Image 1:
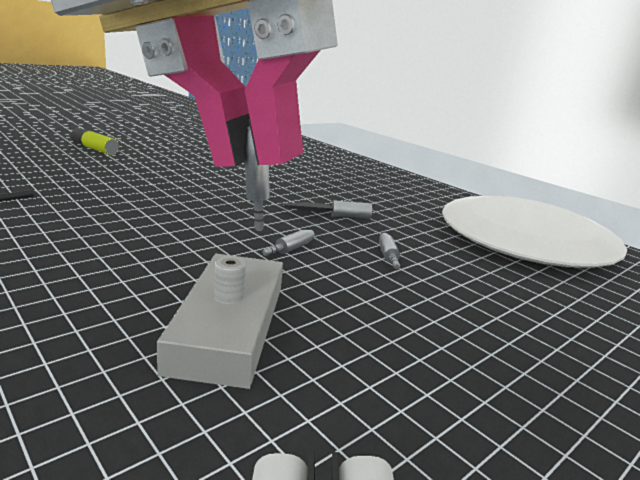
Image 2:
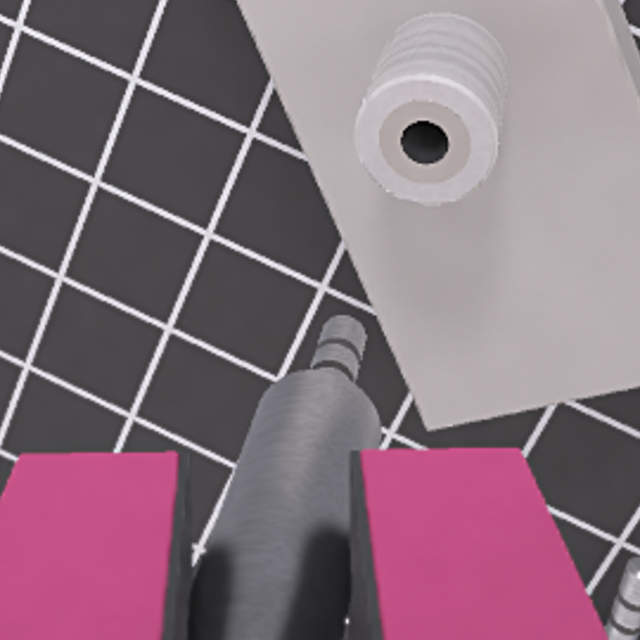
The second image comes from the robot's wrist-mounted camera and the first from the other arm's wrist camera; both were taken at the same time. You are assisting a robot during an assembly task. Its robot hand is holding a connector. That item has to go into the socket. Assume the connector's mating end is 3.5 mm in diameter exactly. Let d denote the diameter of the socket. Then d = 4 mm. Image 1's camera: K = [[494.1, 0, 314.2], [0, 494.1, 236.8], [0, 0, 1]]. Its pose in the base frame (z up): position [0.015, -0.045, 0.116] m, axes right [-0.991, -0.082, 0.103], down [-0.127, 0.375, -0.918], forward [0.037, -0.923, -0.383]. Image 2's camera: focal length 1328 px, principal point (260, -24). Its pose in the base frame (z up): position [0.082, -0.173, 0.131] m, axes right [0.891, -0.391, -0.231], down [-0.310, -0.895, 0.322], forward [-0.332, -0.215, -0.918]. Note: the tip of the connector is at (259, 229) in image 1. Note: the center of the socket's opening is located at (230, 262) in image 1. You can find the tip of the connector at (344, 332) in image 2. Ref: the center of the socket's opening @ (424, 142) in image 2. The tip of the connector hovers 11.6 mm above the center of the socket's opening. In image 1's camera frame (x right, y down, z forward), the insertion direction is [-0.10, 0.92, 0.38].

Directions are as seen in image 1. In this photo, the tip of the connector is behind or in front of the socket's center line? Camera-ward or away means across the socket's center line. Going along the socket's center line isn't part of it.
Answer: Behind

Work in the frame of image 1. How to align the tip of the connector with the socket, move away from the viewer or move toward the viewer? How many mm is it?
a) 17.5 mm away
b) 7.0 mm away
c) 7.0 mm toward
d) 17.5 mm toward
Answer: c

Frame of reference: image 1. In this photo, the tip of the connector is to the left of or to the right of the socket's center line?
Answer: Right

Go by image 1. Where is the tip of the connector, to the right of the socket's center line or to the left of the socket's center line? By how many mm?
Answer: 10.3 mm right

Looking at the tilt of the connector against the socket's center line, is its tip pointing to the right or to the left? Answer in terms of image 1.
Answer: Right

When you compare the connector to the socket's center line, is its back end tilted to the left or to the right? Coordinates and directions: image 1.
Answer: Left

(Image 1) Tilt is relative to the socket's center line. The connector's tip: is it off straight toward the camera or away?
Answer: Away, by 4°.
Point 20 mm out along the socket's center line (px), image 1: (232, 214)
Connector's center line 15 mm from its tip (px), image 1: (257, 194)
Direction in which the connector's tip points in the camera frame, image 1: [-0.02, 0.89, 0.46]
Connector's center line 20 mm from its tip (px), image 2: (304, 477)
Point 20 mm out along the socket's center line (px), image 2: (391, 267)
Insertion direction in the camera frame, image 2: [0.23, -0.32, 0.92]
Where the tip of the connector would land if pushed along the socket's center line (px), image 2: (367, 257)
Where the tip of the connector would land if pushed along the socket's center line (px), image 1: (257, 256)
